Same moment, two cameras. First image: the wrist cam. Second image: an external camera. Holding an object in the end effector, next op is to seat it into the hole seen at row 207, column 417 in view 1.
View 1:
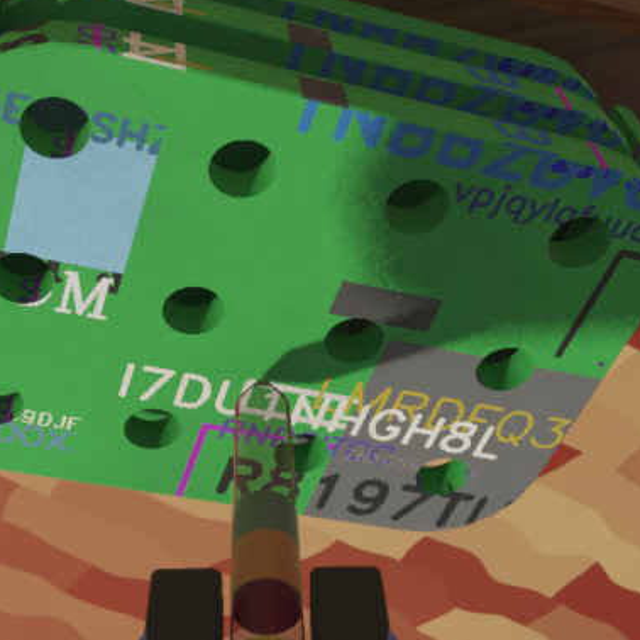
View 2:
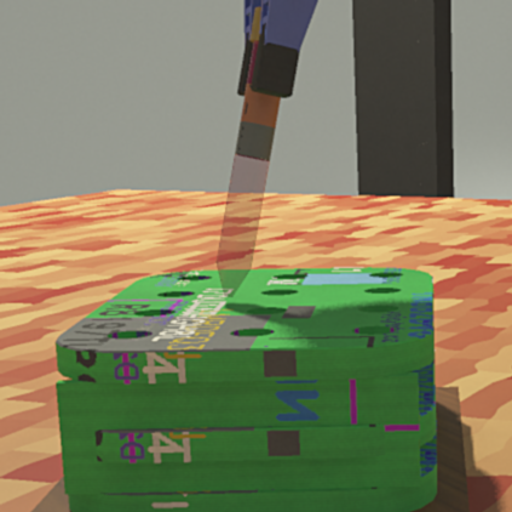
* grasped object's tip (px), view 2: (228, 296)
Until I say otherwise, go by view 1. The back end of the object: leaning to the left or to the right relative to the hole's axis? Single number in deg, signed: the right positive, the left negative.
-1
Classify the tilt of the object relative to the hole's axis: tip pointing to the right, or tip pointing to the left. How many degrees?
right, 1°
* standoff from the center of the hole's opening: 1.6 mm
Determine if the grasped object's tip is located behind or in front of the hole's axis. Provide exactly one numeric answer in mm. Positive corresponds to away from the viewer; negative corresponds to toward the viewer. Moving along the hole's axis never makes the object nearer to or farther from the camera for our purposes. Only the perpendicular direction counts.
27.0
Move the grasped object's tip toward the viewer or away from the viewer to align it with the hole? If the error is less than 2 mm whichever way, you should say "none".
toward
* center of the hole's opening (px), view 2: (378, 308)
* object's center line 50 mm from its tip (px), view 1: (266, 598)
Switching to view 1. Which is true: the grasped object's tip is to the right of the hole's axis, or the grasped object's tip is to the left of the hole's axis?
left
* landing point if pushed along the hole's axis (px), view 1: (261, 377)
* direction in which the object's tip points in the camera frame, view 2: [-0.19, 0.98, 0.08]
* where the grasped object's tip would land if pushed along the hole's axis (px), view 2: (228, 302)
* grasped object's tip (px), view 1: (262, 384)
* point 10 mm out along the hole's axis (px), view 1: (430, 248)
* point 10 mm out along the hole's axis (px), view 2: (377, 267)
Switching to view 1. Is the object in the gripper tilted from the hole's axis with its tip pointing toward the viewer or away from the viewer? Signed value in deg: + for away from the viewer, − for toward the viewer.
14
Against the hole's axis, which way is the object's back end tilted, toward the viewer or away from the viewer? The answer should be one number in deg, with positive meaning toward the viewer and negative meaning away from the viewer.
14
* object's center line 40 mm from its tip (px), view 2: (256, 134)
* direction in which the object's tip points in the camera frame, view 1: [0.02, -0.40, 0.91]
